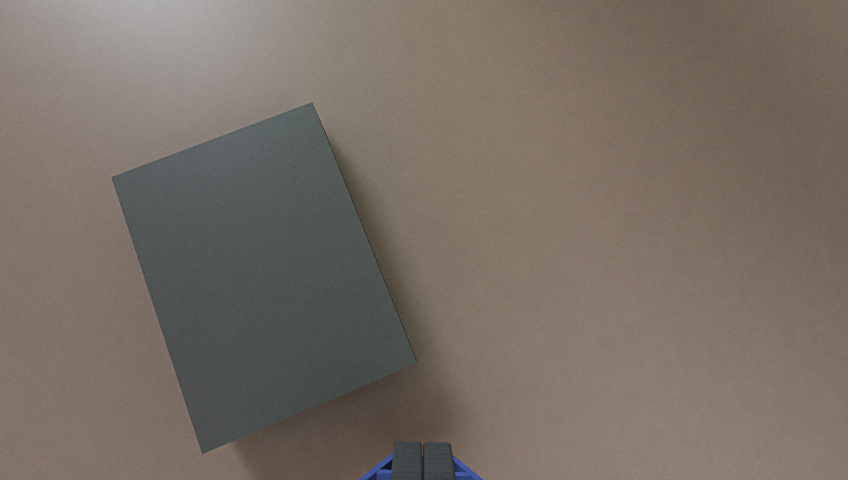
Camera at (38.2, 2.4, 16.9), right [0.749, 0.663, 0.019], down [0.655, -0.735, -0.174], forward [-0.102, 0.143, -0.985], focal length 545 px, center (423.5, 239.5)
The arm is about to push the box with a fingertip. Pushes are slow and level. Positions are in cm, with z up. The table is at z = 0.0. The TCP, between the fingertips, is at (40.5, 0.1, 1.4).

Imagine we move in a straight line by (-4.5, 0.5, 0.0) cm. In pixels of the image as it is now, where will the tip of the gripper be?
(312, 330)

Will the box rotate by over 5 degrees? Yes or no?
No
